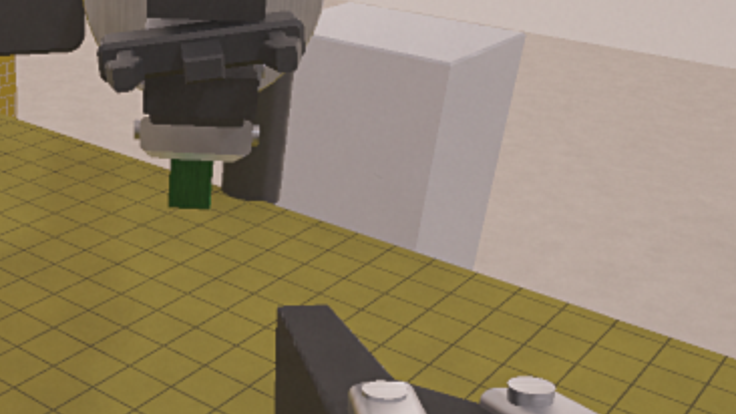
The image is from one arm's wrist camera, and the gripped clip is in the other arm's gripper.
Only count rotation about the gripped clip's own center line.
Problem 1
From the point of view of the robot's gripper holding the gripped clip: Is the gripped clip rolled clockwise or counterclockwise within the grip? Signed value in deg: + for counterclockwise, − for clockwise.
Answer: -9

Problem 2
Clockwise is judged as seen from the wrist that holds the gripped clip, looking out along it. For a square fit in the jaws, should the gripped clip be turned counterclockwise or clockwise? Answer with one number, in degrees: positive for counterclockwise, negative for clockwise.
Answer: +9

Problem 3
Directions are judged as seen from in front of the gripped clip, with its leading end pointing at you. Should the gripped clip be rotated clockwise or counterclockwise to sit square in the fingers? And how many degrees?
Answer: 9° clockwise

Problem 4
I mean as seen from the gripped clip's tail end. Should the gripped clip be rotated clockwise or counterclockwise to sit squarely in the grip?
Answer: Counterclockwise
